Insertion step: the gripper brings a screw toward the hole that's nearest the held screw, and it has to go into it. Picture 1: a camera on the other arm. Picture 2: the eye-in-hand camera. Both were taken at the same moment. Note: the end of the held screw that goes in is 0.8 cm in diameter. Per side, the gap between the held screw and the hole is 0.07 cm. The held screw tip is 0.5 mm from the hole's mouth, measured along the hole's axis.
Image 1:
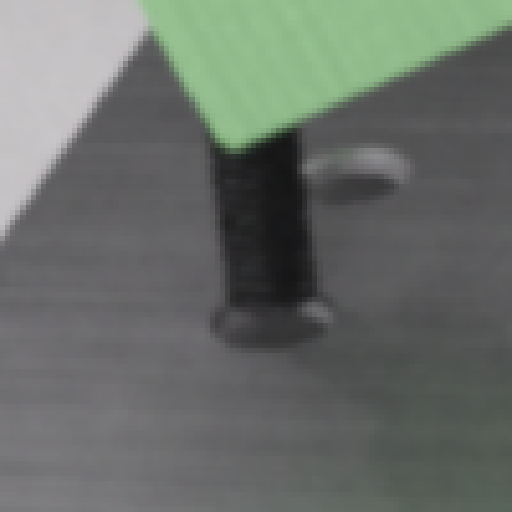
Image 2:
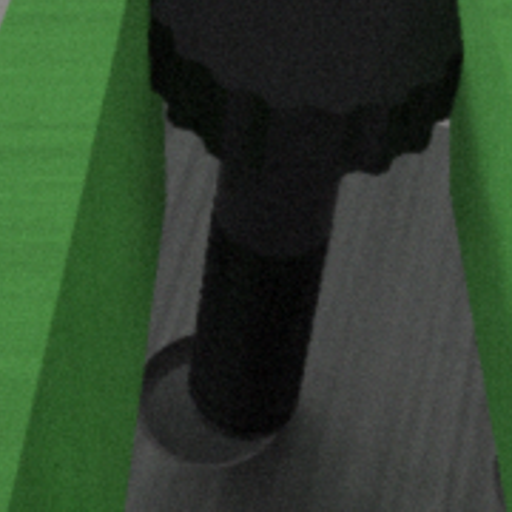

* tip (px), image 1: (273, 298)
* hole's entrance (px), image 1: (273, 318)
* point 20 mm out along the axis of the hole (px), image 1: (244, 98)
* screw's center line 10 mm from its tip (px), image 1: (259, 186)
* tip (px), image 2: (242, 392)
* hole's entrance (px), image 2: (210, 397)
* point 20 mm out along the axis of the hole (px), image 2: (206, 202)
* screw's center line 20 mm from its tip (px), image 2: (275, 198)
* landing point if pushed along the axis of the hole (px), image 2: (242, 397)
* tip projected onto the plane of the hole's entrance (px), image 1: (274, 304)
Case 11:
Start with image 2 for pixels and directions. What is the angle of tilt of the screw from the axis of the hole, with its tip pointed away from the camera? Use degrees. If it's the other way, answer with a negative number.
0
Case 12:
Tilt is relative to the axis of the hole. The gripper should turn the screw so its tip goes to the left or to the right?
So the tip goes to the right.
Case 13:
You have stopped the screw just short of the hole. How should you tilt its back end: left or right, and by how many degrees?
Left, 6°
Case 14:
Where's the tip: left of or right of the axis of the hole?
right
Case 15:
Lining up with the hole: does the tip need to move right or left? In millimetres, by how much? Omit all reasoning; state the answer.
2.3 mm left
